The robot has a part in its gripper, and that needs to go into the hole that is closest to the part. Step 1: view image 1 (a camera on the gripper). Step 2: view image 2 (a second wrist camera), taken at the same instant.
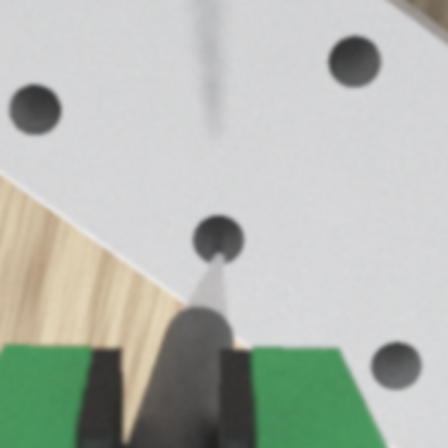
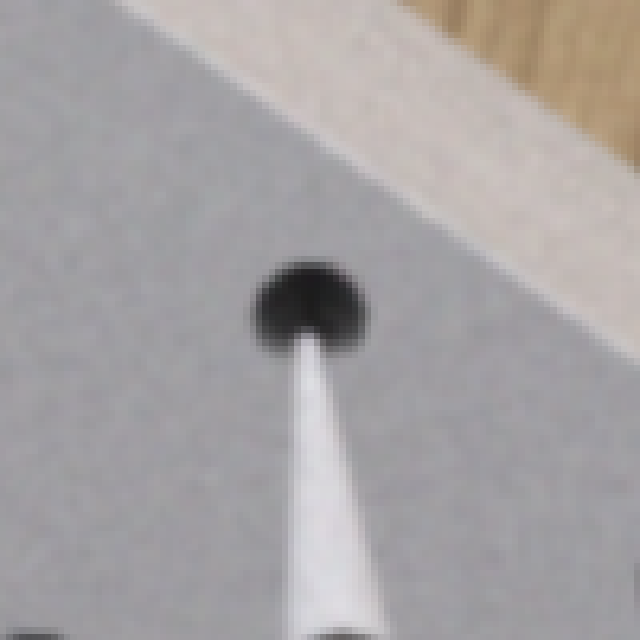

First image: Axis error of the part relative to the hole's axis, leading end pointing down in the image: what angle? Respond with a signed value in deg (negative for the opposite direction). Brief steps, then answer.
Leading end at x=219, y=258
50 mm back along its center line: x=195, y=355
If it were straight, that would be at x=224, y=408
The difference has a component of 52.1 px up in the image
At about 10.77 px/mm, that's 52.1 / 10.77 = 4.8 mm
Its back end leans asin(4.8 / 50) = 6° that way, so its leading end points down in the image
So: +6
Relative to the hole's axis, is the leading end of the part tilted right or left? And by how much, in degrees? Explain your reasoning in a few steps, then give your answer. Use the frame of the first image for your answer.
Leading end at x=219, y=258
50 mm back along its center line: x=195, y=355
If it were straight, that would be at x=224, y=408
The difference has a component of 28.9 px left
At about 11.38 px/mm, that's 28.9 / 11.38 = 2.5 mm
Its back end leans asin(2.5 / 50) = 3° that way, so its leading end points right
So: Right, 3°
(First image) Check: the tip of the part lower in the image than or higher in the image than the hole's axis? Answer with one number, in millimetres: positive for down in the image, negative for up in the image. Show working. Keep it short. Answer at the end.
Leading end at x=219, y=258, hole at x=218, y=240
Gap along the axis ≈ 7.0 mm
Pushed straight in, it lands at x=218, y=243
Its miss has a component of 3.0 px down in the image
Scale that way ≈ 7.9 px/mm
Offset = 3.0 / 7.9 = 0.4 mm
So: +0.4
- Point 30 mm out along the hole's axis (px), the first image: x=220, y=313
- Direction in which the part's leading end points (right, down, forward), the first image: [0.06, -0.10, 0.99]
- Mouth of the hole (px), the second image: x=310, y=317
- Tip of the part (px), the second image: x=307, y=345
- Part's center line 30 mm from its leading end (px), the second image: x=329, y=569
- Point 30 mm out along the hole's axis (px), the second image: x=301, y=478
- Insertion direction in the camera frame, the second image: [0.00, -0.28, 0.96]
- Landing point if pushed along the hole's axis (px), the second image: x=309, y=310
